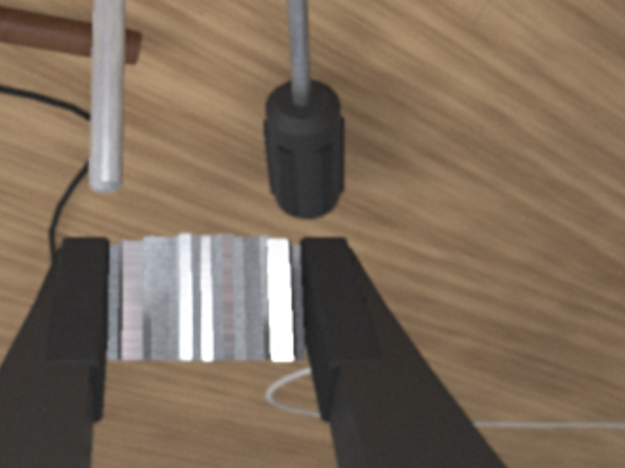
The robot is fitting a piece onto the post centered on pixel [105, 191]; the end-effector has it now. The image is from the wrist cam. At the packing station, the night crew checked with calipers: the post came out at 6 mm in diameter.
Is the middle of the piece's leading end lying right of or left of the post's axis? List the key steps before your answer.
Leading end at (203, 247), post at (105, 191)
Gap along the axis ≈ 12.0 mm
Pushed straight on, it lands at (203, 171)
Its miss has a component of 96.9 px right
Scale that way ≈ 5.99 px/mm
Offset = 96.9 / 5.99 = 16.2 mm
So: right
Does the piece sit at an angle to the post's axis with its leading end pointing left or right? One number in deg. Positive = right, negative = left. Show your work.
Leading end at (203, 247)
10 mm back along its center line: (204, 314)
If it were straight, that would be at (204, 314)
The difference has a component of 0.3 px right
At about 6.63 px/mm, that's 0.3 / 6.63 = 0.0 mm
Its tail end leans asin(0.0 / 10) = 0° that way
So: 0
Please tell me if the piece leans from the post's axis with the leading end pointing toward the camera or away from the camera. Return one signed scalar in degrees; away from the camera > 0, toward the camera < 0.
0
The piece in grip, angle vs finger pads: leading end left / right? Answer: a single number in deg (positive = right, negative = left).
0
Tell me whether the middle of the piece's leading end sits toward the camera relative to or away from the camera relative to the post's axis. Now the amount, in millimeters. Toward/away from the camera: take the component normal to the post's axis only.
toward, 15.7 mm
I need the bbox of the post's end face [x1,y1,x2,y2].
[95, 188, 116, 193]
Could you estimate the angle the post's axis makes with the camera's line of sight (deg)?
78°
